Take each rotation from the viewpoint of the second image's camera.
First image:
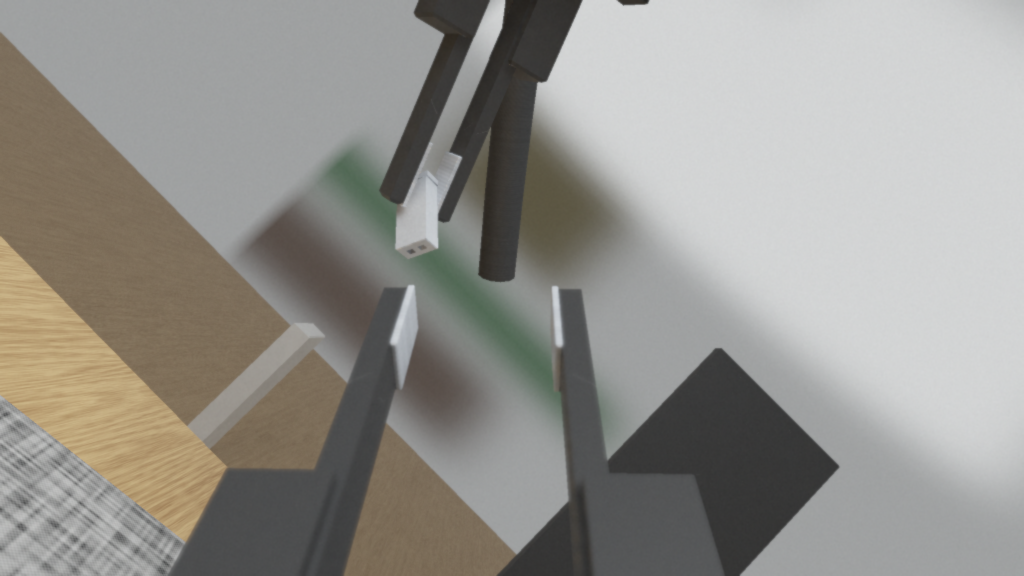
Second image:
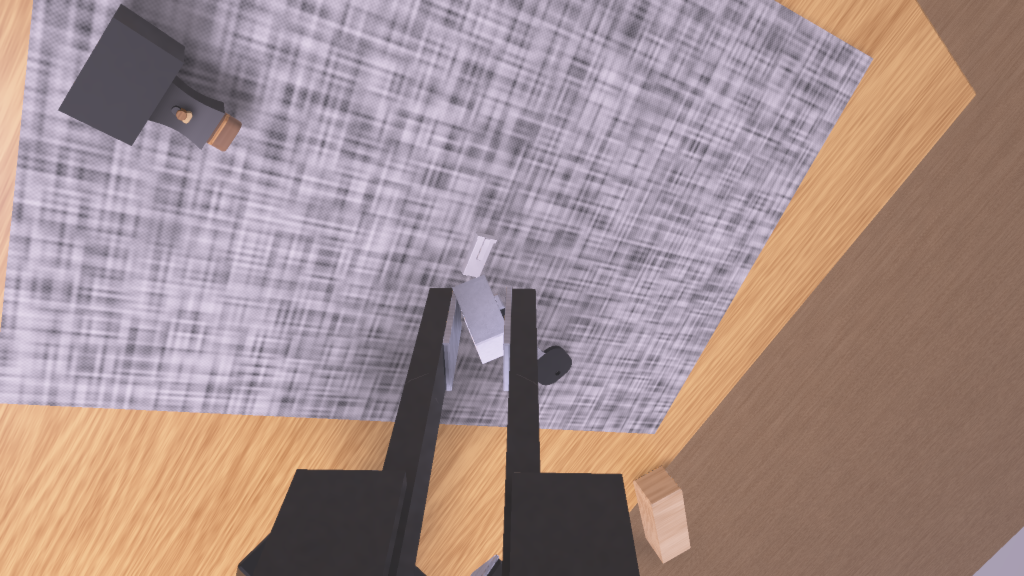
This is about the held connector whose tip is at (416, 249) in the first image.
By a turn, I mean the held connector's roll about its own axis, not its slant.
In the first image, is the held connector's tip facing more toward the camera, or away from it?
toward
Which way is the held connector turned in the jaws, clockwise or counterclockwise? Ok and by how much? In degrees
24° counterclockwise
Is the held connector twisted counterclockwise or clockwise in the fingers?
counterclockwise
